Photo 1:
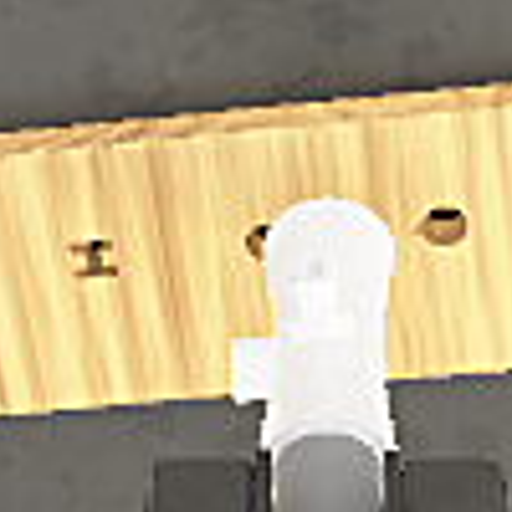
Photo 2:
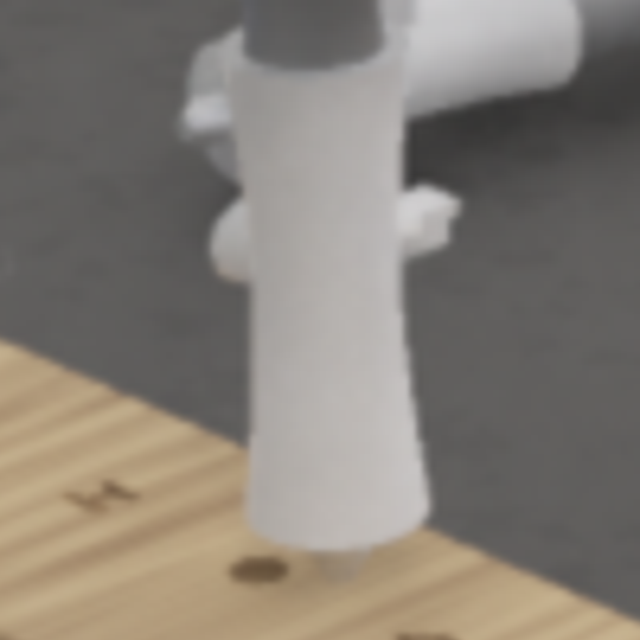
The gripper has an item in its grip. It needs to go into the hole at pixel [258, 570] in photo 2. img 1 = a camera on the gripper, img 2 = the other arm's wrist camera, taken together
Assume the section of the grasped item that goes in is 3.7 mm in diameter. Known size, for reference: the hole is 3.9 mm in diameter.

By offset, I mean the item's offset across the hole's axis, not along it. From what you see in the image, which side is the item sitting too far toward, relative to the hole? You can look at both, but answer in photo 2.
The right
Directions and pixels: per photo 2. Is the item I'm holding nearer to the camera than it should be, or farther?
It's nearer than it should be.
